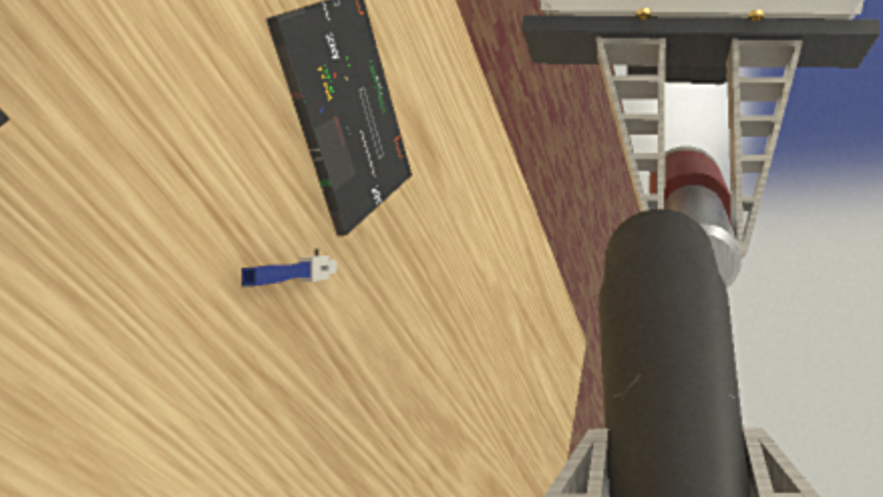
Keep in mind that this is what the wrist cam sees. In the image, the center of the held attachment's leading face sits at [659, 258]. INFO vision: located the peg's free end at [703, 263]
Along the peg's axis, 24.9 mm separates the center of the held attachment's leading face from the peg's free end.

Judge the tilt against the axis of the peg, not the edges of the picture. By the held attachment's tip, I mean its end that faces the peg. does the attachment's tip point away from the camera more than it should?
no
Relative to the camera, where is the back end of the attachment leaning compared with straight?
Away from the camera
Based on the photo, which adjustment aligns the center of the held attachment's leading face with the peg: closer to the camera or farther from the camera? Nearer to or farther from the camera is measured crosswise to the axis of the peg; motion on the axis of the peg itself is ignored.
farther
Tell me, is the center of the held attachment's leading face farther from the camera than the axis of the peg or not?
no
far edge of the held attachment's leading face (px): [667, 306]
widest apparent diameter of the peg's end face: 63 px
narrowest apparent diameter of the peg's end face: 58 px
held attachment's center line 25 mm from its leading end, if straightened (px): [662, 306]
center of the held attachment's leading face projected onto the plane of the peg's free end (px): [657, 223]
